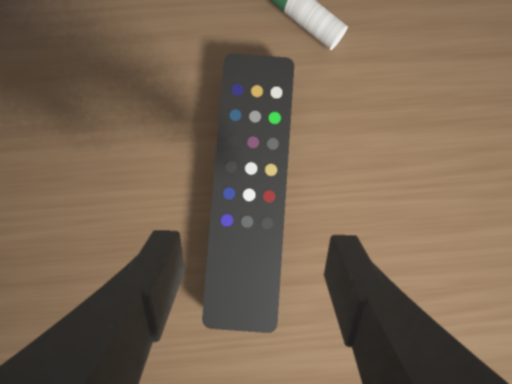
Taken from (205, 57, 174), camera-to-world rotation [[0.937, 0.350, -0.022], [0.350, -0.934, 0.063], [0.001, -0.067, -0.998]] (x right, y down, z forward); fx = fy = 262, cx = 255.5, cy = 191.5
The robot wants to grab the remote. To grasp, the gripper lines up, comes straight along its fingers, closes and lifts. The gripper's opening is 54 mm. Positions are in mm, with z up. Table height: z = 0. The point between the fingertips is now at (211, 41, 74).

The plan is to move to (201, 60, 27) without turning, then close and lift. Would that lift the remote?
No

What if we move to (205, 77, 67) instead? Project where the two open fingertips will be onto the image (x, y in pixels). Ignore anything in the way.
(205, 160) and (336, 164)

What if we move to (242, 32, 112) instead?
(249, 362) and (486, 368)
